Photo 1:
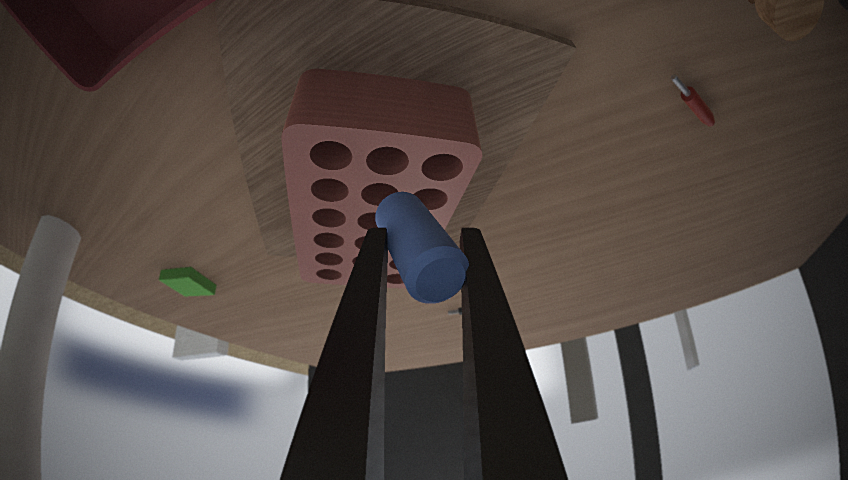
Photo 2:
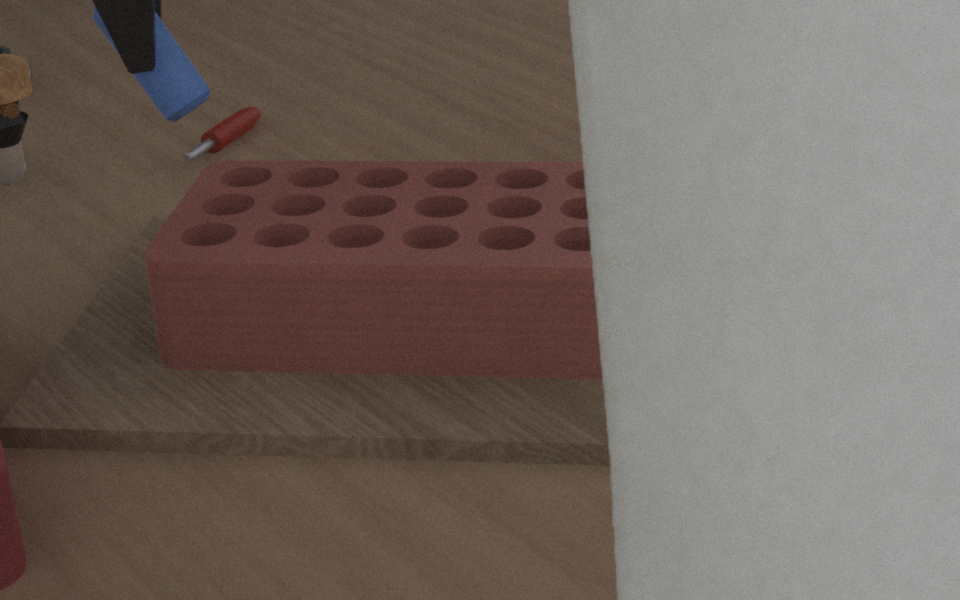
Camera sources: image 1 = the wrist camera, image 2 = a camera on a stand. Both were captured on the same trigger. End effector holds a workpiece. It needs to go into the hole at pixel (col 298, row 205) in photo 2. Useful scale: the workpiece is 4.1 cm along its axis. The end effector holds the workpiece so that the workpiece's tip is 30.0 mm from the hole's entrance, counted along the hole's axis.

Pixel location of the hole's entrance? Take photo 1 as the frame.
[380, 194]

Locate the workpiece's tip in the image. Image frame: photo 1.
[398, 213]

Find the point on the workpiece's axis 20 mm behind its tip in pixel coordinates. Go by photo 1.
[415, 240]

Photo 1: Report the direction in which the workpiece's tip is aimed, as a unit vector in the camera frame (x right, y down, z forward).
[-0.30, -0.45, 0.84]

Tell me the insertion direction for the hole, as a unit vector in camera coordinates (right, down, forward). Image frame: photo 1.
[-0.04, -0.87, 0.50]

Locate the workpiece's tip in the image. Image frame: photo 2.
[192, 110]

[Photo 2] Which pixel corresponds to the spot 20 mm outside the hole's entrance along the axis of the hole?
[292, 144]

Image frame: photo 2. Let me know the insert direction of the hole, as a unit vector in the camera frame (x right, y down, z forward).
[0.04, 0.89, 0.45]

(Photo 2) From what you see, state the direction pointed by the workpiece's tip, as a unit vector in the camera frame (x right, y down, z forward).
[0.56, 0.81, 0.17]

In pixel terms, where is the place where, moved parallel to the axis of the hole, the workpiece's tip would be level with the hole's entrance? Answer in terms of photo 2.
[203, 200]

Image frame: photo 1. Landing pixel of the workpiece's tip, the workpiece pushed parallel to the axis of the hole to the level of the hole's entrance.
[398, 147]

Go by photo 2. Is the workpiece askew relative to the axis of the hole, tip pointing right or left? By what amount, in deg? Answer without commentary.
right, 29.0°

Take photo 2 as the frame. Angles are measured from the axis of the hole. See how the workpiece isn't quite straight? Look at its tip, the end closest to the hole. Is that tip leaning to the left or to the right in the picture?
Right

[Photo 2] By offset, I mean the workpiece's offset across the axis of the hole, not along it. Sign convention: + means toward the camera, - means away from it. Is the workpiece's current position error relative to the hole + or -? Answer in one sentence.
The error is -.

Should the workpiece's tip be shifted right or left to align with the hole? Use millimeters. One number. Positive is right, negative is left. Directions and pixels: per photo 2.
28.8

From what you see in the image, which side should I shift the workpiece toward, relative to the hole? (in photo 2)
The right

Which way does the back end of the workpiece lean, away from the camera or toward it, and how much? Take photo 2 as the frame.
Away from the camera, 20.1 degrees.

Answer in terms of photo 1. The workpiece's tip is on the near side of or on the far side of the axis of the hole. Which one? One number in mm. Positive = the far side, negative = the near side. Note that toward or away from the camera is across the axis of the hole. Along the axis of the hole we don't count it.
-30.2

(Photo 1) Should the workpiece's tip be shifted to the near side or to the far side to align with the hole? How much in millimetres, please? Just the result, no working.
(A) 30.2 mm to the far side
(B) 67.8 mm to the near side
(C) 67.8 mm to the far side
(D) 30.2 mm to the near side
A
